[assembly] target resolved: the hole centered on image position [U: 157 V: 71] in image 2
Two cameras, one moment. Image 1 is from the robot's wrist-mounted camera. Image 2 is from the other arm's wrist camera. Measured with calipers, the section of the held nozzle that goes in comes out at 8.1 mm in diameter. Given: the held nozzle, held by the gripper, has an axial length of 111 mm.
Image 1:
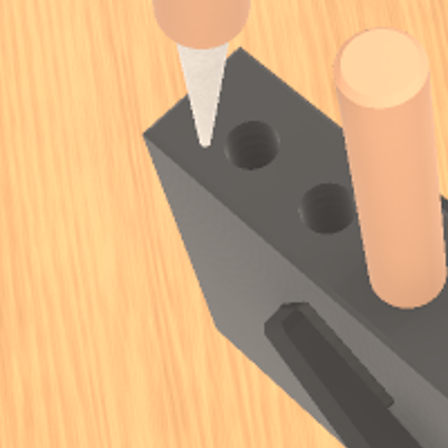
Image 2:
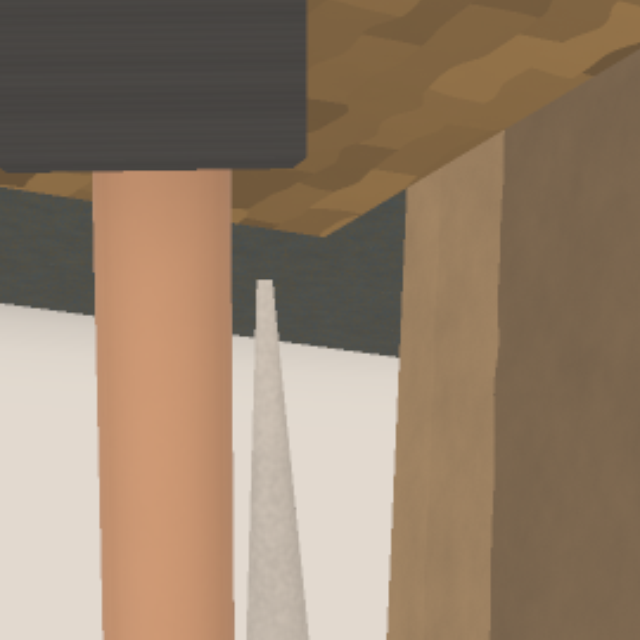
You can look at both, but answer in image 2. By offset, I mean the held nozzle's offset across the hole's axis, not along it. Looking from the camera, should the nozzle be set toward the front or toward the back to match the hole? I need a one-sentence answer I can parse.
It should be set toward the back.

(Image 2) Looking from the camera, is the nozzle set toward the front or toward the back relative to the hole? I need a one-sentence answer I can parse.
It is set toward the front.

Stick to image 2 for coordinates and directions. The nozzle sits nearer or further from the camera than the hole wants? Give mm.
Nearer, 5 mm.

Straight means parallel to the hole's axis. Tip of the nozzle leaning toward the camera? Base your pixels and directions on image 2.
No

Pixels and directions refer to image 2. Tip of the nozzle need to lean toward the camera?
Yes

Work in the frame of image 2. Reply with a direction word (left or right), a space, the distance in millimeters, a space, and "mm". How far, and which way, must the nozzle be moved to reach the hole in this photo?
left 11 mm

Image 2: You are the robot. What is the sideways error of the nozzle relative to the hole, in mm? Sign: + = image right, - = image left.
+11 mm
